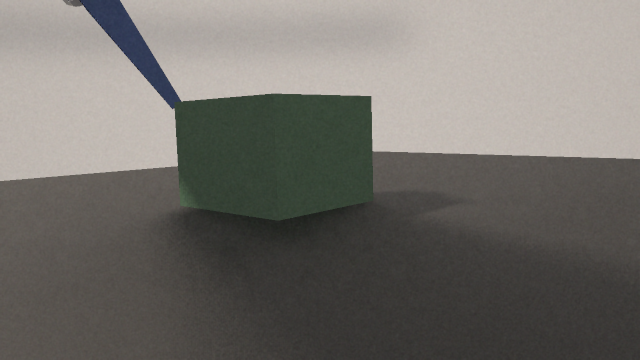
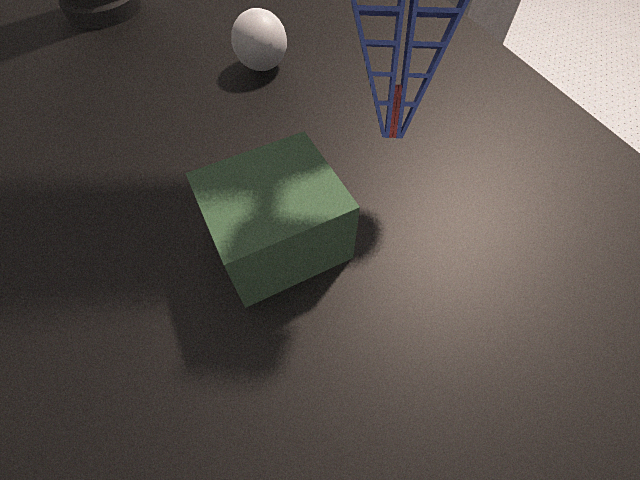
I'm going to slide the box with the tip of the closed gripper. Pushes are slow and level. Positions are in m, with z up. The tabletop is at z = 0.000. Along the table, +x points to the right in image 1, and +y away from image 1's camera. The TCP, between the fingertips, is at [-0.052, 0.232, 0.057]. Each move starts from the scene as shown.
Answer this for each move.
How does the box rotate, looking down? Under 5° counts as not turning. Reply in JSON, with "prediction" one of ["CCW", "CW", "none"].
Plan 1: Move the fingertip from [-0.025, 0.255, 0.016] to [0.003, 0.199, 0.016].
{"prediction": "none"}
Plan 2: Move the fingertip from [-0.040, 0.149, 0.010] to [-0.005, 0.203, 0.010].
{"prediction": "CW"}
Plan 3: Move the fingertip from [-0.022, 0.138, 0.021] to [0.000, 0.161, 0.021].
{"prediction": "none"}
